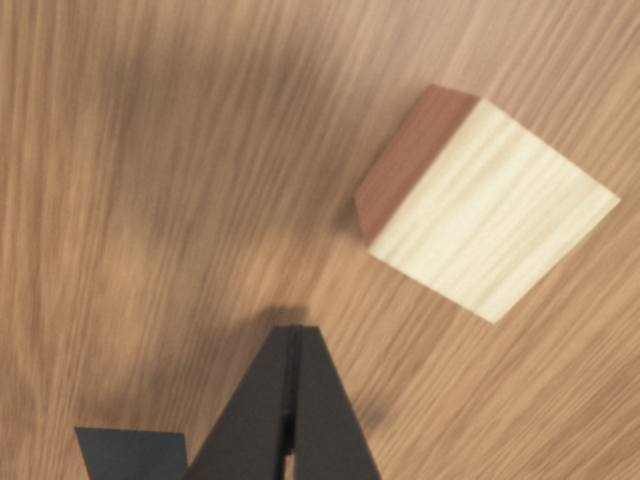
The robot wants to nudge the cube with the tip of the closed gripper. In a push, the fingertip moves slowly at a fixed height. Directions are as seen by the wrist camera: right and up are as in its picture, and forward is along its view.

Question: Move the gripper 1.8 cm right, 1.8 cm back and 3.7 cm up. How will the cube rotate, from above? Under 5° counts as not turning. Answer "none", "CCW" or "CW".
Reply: CW
